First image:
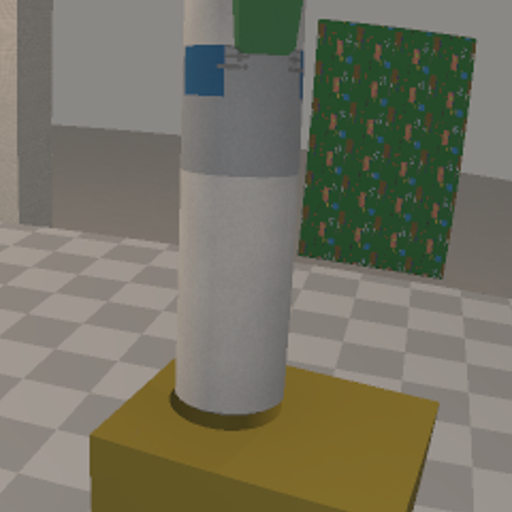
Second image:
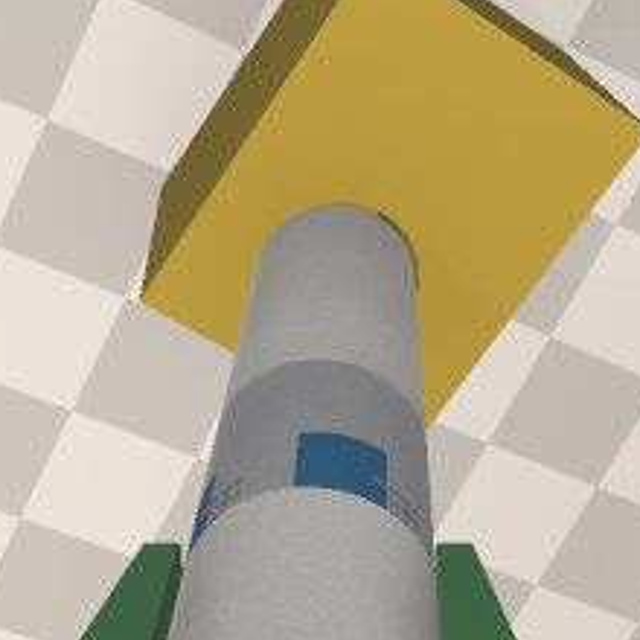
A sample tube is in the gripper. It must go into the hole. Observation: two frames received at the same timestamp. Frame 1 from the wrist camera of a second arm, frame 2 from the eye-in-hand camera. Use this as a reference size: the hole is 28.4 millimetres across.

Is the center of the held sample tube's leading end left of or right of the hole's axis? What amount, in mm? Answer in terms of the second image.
0.5 mm left
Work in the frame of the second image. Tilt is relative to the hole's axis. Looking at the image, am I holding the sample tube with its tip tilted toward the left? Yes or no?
No
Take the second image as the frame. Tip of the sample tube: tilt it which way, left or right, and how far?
6° to the left
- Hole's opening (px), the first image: [225, 400]
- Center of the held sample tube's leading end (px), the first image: [229, 394]
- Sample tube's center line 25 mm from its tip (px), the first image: [234, 299]
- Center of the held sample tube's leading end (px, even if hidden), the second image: [335, 277]
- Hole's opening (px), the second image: [338, 279]
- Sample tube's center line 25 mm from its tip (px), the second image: [329, 343]
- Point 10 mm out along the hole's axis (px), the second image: [342, 303]
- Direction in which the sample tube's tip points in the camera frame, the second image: [0.00, -0.33, 0.95]
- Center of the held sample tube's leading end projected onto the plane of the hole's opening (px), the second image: [334, 273]
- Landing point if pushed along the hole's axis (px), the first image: [229, 399]
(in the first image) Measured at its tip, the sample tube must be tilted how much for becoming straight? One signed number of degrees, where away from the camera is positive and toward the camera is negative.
+6°
